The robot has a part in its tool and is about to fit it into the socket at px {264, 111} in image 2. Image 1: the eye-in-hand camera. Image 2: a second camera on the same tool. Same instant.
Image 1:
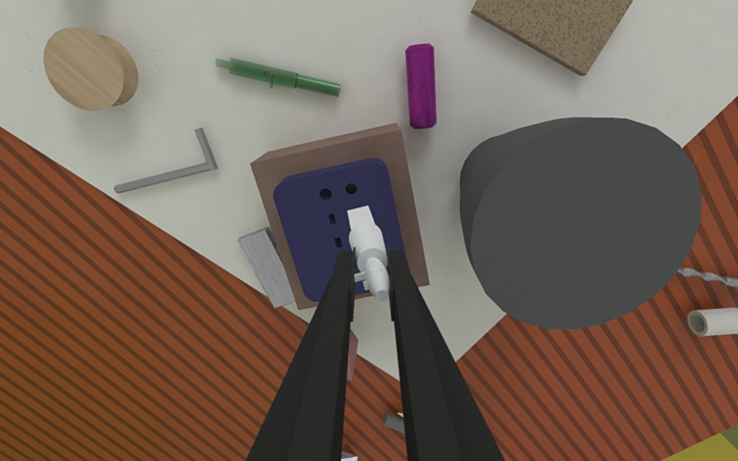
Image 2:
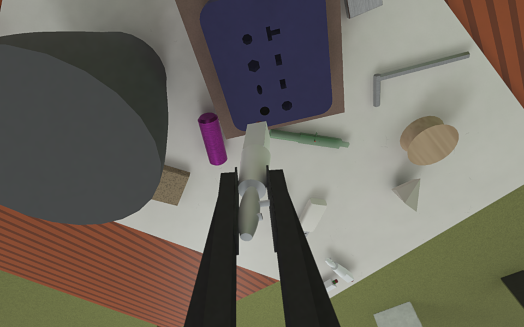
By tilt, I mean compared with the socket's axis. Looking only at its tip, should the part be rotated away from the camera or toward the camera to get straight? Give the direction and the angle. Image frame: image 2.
Toward the camera, 2°
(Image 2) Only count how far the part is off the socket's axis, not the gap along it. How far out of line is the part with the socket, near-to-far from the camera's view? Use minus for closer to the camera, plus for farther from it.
-5.3 mm
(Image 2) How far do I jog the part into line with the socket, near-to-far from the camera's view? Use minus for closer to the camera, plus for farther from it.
+5.3 mm
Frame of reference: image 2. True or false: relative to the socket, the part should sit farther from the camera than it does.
True
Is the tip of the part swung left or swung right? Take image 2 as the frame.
It's swung right.
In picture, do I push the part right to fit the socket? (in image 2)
Yes
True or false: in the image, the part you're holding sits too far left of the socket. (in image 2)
True
